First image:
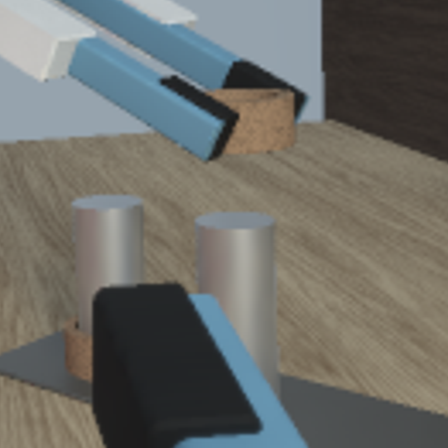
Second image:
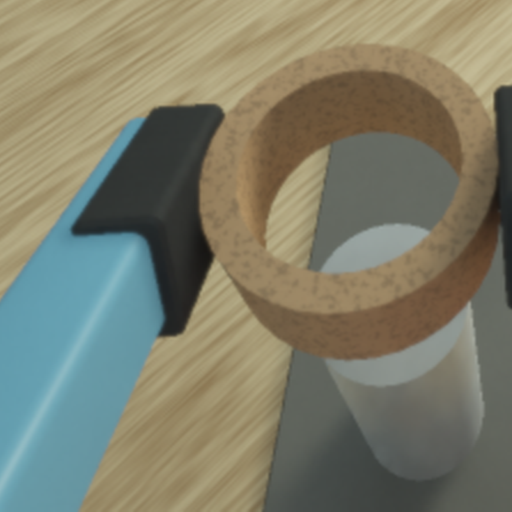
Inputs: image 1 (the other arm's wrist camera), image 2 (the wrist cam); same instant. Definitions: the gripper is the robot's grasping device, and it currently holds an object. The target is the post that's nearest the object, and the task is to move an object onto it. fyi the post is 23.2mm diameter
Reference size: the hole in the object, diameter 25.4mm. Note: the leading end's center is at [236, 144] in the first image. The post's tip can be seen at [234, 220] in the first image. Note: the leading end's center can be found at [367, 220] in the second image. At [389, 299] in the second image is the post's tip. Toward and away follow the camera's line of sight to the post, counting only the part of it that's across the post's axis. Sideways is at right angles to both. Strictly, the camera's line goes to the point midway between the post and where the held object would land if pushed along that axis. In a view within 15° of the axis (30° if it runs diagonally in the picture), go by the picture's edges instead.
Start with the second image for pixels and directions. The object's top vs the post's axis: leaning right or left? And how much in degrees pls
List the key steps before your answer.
Leading end at [367, 220]
10 mm back along its center line: [356, 182]
If it were straight, that would be at [356, 182]
The difference has a component of 0.3 px right
At about 8.8 px/mm, that's 0.3 / 8.8 = 0.0 mm
Its top leans asin(0.0 / 10) = 0° that way
Answer: 0°

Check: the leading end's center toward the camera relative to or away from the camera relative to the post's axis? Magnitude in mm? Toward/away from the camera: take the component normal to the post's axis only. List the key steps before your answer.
The second image: leading end at [367, 220], post at [389, 299]
The first image: leading end at [236, 144], post at [234, 220]
Let g be the gap along the axis, d the offset away from the second image's camera, and s the offset to the right in the second image
s ≈ 0.4 mm
In the second image it looks 9.8 mm out along the axis: 0.38 g + 0.93 d = 9.8
In the first image it looks 22.5 mm out along the axis: 0.97 g - 0.04 d - 0.23 s = 22.5
Solving: g = 23.3 mm, d = 1.0 mm
Answer: Away, 1.0 mm
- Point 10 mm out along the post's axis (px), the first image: [234, 187]
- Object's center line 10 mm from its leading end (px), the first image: [235, 110]
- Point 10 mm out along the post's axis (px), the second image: [380, 271]
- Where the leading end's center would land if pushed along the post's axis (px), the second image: [389, 292]
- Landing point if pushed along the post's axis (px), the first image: [238, 220]
